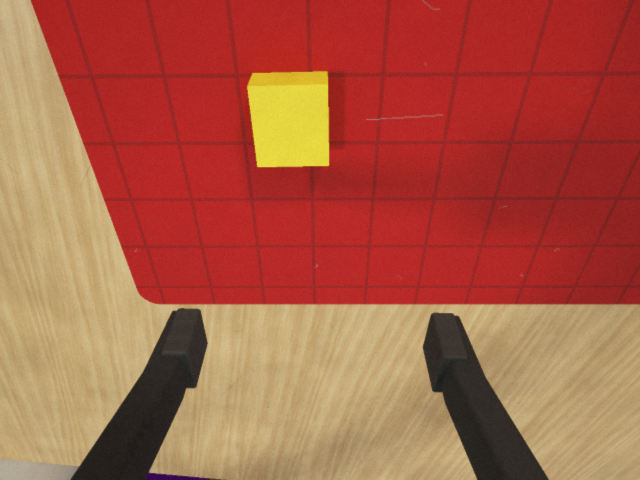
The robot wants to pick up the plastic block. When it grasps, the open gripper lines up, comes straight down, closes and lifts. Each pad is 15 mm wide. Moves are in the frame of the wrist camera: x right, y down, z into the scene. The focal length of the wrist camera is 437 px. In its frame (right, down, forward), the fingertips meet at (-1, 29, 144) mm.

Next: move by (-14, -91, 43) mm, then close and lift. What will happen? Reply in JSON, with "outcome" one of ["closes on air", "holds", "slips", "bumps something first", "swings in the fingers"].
{"outcome": "holds"}

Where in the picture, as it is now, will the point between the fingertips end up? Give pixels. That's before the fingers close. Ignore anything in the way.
(283, 95)

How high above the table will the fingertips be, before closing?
6 mm
